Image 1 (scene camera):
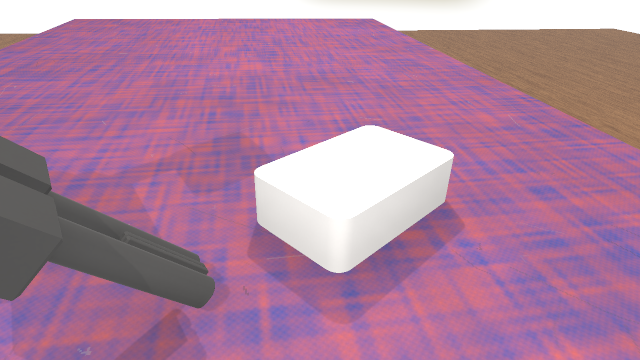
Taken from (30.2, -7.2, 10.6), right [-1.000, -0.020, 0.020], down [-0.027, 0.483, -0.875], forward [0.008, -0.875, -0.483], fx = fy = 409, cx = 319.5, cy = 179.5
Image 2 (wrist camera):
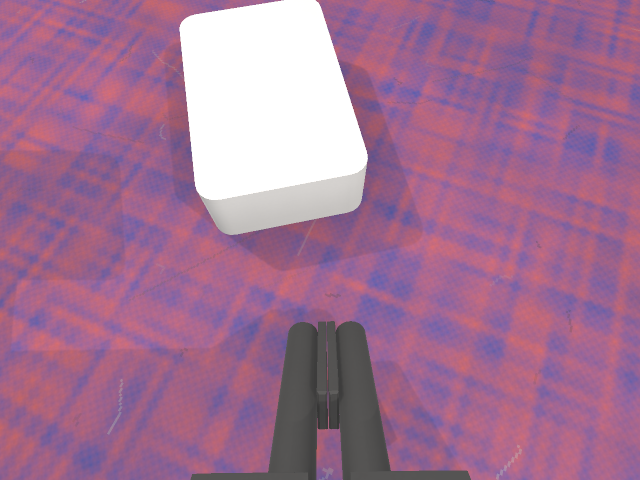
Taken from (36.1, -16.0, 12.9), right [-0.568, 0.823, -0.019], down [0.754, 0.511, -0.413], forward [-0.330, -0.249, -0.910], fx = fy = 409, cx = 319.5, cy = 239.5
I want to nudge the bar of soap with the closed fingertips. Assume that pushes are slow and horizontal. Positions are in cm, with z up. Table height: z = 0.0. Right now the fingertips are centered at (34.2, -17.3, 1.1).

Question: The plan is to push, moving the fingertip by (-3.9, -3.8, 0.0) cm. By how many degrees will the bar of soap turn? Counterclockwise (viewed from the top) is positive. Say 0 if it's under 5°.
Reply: 0

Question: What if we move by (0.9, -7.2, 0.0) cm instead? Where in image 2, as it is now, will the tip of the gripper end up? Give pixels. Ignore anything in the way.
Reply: (128, 232)

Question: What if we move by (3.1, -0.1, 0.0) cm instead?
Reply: (256, 434)
